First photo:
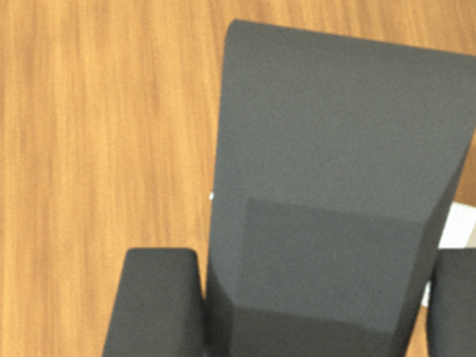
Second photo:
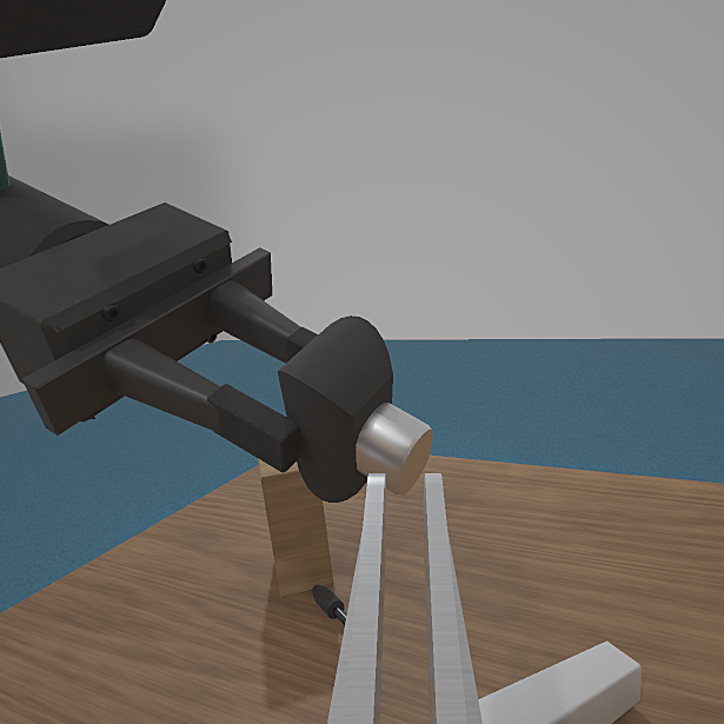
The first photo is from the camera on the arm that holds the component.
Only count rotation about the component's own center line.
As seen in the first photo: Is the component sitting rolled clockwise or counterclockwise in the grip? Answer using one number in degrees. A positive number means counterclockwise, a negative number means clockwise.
-8
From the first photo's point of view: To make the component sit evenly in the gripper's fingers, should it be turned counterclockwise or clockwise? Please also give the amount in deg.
Counterclockwise, 8°
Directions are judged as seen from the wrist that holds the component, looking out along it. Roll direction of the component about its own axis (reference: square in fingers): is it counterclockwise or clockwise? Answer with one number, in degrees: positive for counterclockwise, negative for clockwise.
-8
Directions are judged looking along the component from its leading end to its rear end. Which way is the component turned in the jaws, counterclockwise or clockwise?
Counterclockwise
